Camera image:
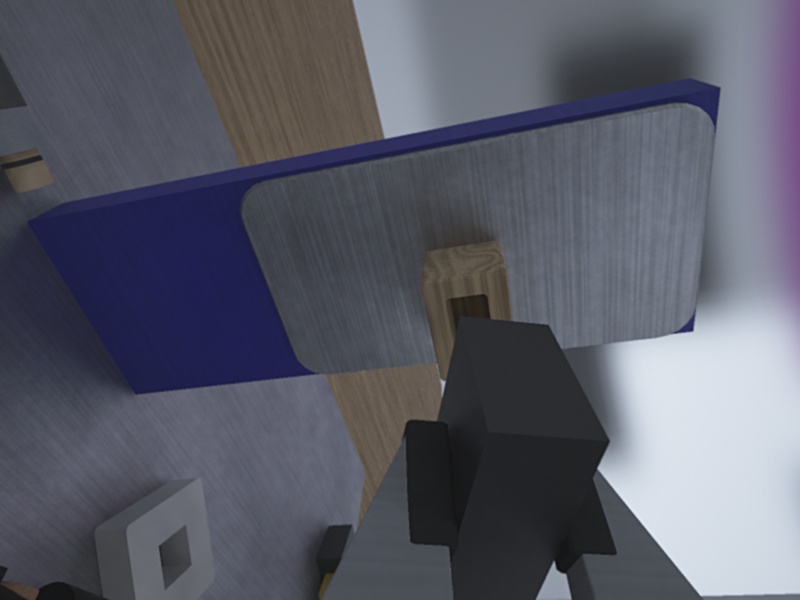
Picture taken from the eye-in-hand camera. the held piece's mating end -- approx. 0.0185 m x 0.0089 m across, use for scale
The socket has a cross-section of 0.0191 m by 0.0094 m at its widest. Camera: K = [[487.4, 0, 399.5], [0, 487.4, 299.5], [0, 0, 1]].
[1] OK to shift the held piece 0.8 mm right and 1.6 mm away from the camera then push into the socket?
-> No. That move goes the wrong way. Tilt the held piece's back end 6.3 degrees left, pivoting on its leading end. Twist it 19.1 degrees counterclockwise, as seen from its back end. Move the held piece 0.8 mm right and 1.6 mm towards the camera. Then push it straight in.
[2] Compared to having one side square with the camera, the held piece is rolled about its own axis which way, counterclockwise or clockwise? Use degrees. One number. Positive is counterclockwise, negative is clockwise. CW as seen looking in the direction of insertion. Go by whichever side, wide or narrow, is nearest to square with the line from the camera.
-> -22.0
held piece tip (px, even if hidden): [469, 362]
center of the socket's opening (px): [471, 331]
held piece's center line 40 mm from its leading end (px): [510, 531]
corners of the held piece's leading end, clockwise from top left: [458, 326], [498, 330], [480, 395], [443, 392]
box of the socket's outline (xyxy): [444, 293, 496, 365]
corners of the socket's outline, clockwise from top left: [444, 299], [487, 293], [496, 361], [457, 365]
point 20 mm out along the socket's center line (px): [475, 389]
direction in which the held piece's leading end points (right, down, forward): [-0.02, -0.50, 0.87]
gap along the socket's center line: 9.5 mm
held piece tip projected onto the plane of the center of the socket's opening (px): [468, 337]
